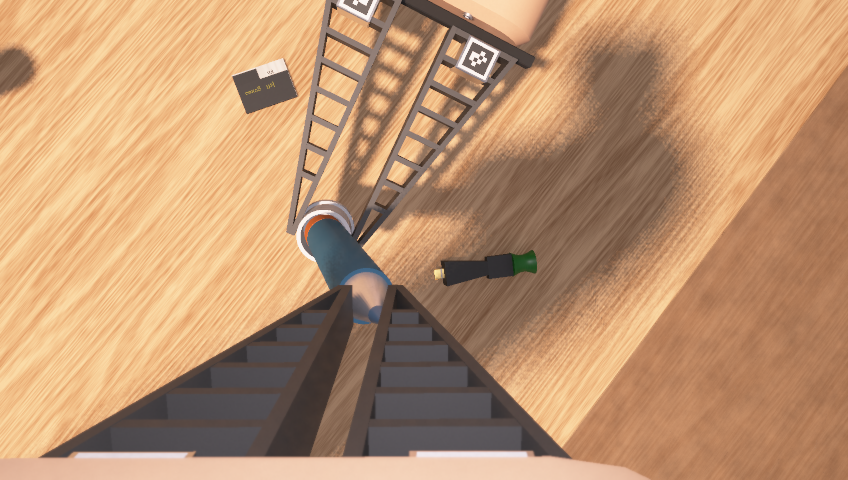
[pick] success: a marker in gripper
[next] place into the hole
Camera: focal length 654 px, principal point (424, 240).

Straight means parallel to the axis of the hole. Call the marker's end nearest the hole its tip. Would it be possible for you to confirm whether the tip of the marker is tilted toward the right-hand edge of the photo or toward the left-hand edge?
It is tilted toward the left-hand edge.
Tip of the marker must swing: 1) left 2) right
2
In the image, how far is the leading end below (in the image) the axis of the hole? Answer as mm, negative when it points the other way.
-2.7
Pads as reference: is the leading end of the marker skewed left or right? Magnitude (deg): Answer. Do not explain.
left, 16°
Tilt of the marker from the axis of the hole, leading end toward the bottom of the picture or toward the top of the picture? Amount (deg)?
up, 1°
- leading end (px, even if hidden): (323, 232)
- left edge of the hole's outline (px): (300, 237)
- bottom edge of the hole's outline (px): (324, 259)
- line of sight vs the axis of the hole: 11°
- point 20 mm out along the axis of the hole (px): (321, 244)
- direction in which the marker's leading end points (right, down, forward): [-0.26, -0.19, 0.95]
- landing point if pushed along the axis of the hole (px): (324, 231)
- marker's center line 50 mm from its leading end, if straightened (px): (318, 254)
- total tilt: 9°
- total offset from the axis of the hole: 2.7 mm
